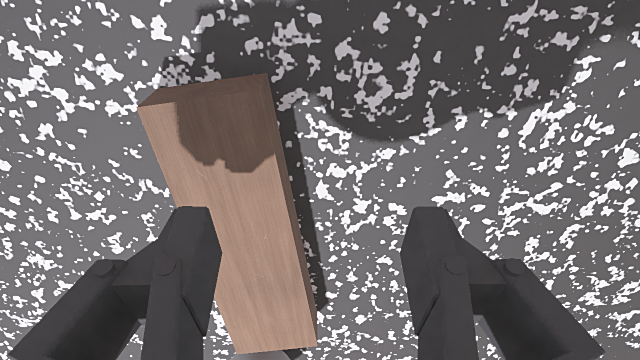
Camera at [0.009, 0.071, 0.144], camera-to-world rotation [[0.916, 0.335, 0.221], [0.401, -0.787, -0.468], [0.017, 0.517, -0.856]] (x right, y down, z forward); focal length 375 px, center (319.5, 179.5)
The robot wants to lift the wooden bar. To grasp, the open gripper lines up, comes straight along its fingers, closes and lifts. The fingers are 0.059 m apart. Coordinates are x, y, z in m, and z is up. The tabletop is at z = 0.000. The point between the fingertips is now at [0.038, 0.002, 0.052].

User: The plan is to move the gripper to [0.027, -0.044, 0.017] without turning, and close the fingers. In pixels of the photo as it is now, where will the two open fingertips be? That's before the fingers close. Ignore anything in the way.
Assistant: [179, 249] and [313, 249]

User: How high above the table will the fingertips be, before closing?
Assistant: 0.017 m

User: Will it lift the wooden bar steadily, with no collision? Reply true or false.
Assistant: true
